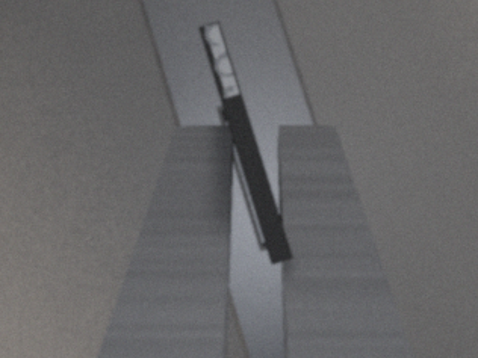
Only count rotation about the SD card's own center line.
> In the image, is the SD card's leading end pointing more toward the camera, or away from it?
away

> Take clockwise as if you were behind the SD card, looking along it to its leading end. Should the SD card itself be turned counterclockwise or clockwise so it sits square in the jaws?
clockwise

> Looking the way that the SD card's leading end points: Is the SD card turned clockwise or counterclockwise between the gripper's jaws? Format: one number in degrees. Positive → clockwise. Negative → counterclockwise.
-17.2
